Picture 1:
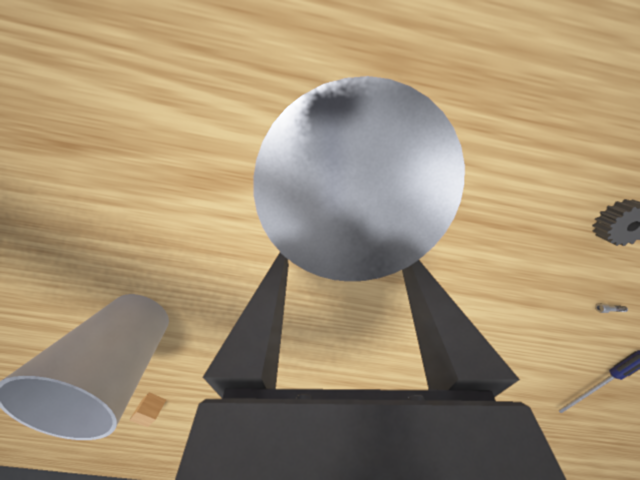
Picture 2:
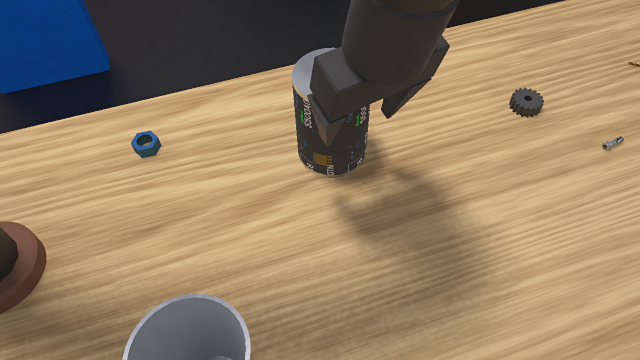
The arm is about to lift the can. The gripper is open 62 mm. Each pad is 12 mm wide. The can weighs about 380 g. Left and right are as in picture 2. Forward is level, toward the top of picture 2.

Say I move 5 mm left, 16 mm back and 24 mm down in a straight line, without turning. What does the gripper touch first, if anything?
Nothing
